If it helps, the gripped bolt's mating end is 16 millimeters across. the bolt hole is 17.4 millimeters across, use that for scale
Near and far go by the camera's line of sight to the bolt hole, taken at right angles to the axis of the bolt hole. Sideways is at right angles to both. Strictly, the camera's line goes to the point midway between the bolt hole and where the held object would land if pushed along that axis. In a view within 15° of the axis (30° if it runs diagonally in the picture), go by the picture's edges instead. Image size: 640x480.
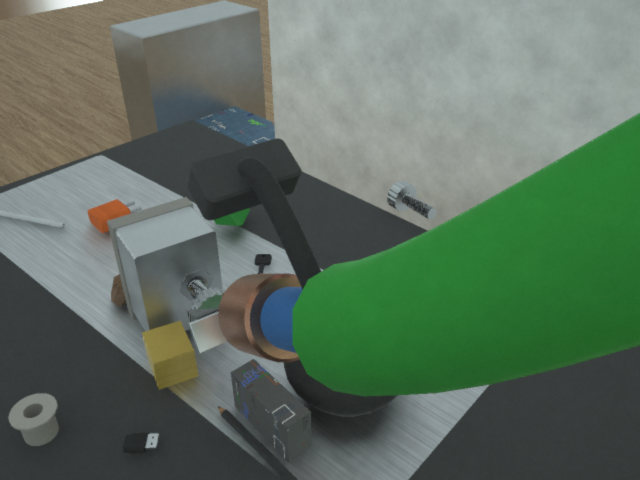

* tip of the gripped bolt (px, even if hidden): x=195, y=287
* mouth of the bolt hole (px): x=196, y=285
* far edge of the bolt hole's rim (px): x=201, y=290
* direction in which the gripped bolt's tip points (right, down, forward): [-0.45, -0.29, 0.84]
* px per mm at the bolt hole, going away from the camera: 0.8
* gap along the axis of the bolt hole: 5.5 mm
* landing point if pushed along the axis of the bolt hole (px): x=193, y=284
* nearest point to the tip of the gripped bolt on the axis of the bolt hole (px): x=199, y=288

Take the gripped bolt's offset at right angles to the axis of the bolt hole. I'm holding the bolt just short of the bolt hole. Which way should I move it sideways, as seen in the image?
Right.

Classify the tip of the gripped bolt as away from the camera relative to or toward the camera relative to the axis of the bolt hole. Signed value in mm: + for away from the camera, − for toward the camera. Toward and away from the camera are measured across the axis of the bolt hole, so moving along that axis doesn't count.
-3.6

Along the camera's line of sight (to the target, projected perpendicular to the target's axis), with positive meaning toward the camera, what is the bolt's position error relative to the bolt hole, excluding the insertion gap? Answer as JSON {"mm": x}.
{"mm": 3.6}

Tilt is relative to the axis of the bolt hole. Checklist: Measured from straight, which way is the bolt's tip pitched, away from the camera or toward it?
The tip is pitched 14° away from the camera.

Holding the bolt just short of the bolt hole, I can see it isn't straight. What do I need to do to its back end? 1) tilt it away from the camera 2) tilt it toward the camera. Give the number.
1
